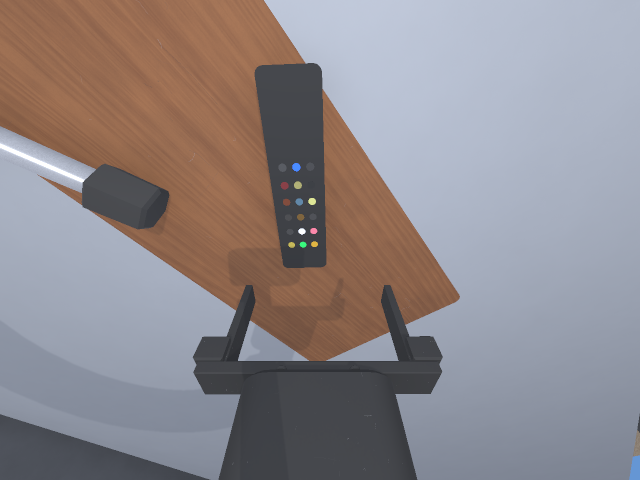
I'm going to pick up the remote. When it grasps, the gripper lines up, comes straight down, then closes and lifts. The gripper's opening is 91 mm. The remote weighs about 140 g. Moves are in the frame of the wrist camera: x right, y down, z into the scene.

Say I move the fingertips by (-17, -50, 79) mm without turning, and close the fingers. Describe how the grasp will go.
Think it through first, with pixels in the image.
Open fingertips: (259, 227) and (345, 228)
Their height above the table: 9 mm
Way in: clear.
The fingers overlap it by 11 mm from their tips.
Width at the pads: 48 mm
Once gripped, the pads press on it head-on.
Weight: about 140 g
Center of mass: (299, 185), 46 mm horizontally from the middle of where it's gripped
The pads can hold that.
Answer: It's held firmly, and lifts cleanly.
